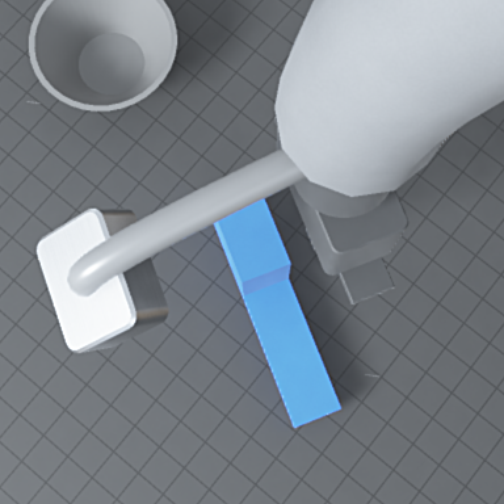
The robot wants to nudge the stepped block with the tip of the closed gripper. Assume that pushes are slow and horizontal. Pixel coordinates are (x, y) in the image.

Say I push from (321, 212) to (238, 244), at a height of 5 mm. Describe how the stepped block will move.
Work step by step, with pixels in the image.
In the image, it goes mostly left.
The center of mass is at (260, 270). Projected to the push's height, it's at (260, 276).
The push's line passes above the center of mass.
Pushing left, above the center of mass, turns it counterclockwise.
Answer: It slides, and turns counterclockwise by about 15° (seen from above).
